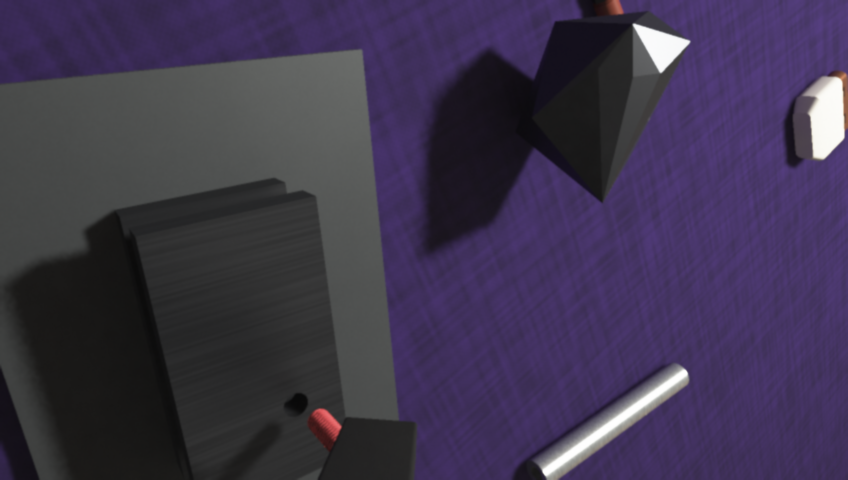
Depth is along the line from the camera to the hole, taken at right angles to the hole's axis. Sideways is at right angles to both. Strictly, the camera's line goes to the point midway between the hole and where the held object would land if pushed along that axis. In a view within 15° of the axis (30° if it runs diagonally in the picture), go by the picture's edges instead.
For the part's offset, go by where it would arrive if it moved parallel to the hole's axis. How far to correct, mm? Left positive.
1.4 mm
